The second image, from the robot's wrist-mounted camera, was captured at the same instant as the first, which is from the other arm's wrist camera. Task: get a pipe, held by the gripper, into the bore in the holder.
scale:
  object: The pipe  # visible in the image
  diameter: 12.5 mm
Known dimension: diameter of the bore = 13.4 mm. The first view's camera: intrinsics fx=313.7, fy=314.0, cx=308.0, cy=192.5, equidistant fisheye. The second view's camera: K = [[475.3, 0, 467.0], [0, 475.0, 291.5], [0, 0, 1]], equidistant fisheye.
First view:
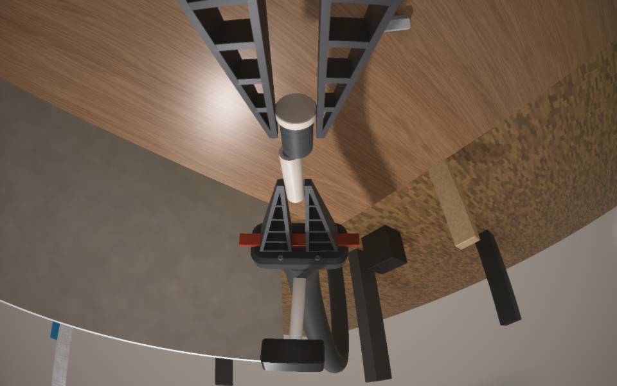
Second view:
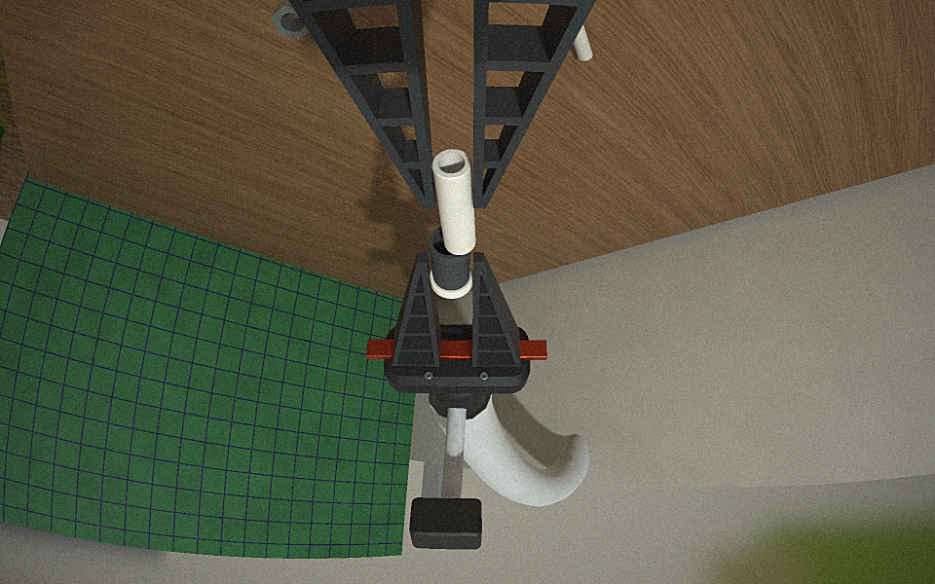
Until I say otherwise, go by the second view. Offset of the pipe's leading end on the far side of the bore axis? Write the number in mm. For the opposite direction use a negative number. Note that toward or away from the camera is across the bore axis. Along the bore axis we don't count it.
-2.1

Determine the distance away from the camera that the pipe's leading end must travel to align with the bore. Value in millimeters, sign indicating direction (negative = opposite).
+2.1

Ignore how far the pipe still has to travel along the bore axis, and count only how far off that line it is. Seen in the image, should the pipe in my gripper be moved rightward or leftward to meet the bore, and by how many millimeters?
Leftward, 4.2 mm

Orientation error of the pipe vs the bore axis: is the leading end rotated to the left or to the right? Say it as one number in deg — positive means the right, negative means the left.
+2.2

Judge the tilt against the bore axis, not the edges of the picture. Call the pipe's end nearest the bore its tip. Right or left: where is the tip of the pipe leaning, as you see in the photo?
right

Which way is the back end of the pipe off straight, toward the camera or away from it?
Toward the camera, by 3.6°.

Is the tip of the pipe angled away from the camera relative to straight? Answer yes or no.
yes
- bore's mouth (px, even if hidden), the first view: (297, 145)
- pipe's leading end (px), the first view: (289, 151)
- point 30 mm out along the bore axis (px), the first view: (299, 173)
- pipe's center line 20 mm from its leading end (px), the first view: (292, 172)
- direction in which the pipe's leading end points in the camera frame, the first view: [-0.03, -0.51, -0.86]
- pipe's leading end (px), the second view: (459, 241)
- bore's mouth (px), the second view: (449, 241)
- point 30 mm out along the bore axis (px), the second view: (446, 193)
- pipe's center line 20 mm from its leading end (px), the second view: (456, 212)
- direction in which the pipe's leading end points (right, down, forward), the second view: [0.04, 0.42, 0.91]
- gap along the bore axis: 2.8 mm
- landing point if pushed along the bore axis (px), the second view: (460, 245)
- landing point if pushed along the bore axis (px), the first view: (289, 148)

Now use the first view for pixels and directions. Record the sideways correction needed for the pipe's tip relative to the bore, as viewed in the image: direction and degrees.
Right, 1.7°

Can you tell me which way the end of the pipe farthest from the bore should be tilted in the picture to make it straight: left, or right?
Left
